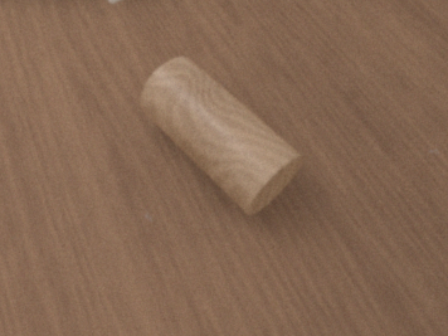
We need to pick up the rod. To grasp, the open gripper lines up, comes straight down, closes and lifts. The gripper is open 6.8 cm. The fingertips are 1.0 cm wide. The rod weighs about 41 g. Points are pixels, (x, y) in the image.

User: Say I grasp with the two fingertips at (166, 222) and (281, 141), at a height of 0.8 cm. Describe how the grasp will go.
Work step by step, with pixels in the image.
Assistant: Way in: clear.
The fingers overlap it by 2.7 cm from their tips.
Width at the pads: 3.4 cm
Once gripped, the pads press on it head-on.
Weight: about 41 g
Center of mass: (218, 133), 1.8 cm horizontally from the middle of where it's gripped
The pads can hold that.
Answer: It's held firmly, and lifts cleanly.
